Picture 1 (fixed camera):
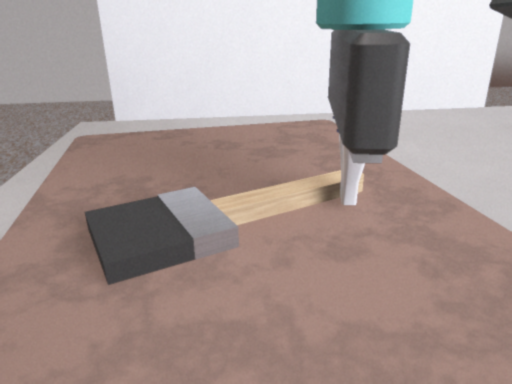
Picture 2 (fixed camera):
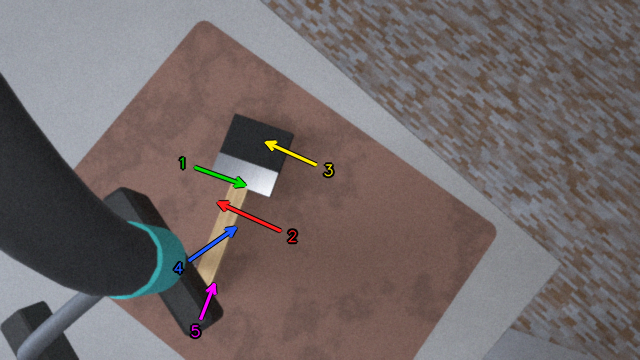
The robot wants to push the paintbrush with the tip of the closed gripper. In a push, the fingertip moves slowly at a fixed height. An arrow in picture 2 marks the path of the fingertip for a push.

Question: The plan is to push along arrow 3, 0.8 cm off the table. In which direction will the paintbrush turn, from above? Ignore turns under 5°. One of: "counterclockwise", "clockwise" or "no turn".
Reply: counterclockwise
